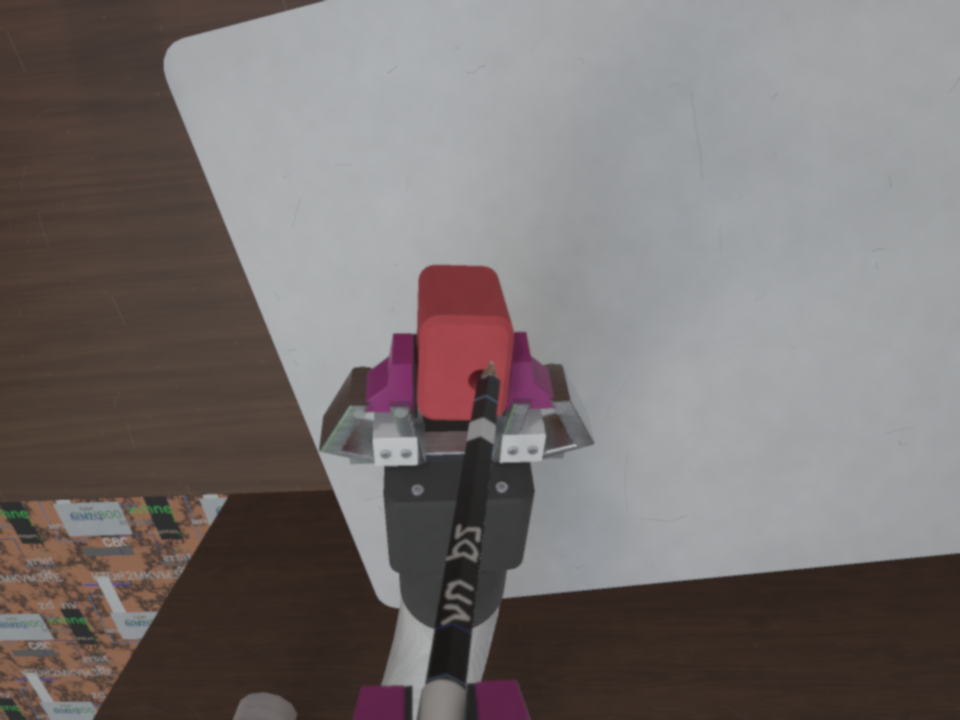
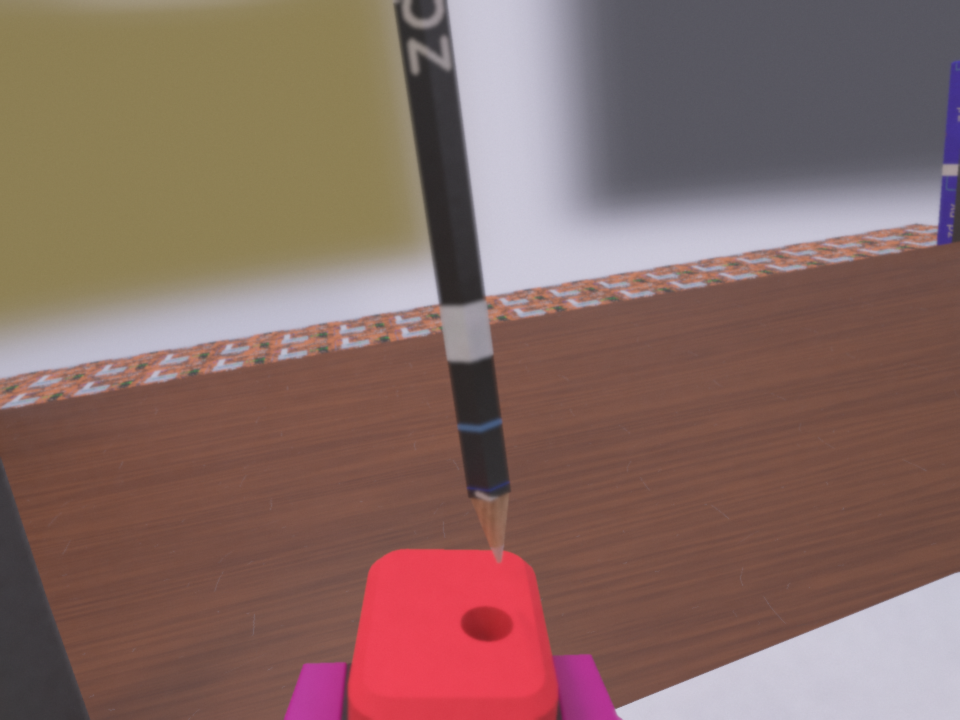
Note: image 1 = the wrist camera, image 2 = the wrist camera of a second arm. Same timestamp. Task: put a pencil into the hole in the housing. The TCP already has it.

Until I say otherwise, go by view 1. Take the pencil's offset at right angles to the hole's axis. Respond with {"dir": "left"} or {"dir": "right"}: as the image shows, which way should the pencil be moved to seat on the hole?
{"dir": "left"}

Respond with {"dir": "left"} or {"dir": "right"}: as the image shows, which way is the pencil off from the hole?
{"dir": "right"}

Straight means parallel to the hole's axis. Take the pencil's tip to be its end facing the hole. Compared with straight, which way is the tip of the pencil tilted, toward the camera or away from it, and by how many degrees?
Away from the camera, 2.6°

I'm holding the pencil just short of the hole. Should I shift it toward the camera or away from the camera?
I should shift it away from the camera.

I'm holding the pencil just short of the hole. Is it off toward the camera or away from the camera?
It's off toward the camera.

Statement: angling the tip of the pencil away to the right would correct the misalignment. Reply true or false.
false
